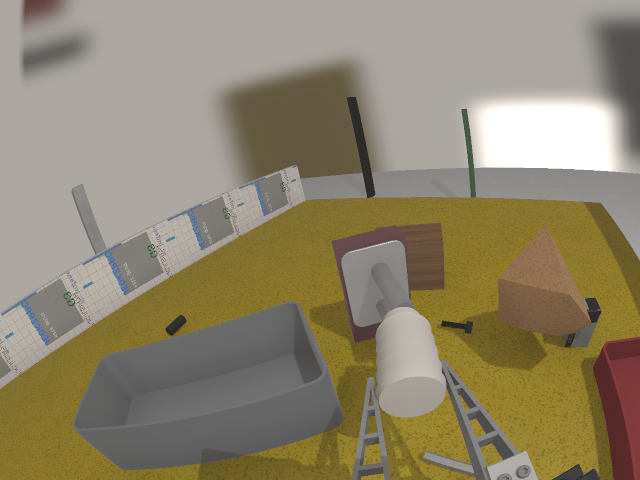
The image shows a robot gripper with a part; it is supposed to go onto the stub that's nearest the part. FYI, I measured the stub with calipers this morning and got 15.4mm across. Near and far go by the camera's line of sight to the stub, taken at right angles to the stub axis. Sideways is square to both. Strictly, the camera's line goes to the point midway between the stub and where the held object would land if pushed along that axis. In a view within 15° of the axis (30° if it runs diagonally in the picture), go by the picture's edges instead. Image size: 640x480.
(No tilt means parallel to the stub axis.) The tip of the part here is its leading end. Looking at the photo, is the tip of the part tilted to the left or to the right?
To the right.

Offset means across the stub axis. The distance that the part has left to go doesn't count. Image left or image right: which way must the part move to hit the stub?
Image right

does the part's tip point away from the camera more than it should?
yes

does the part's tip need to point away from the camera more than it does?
no

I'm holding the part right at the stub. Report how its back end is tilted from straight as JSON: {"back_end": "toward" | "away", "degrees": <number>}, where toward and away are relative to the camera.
{"back_end": "toward", "degrees": 9}
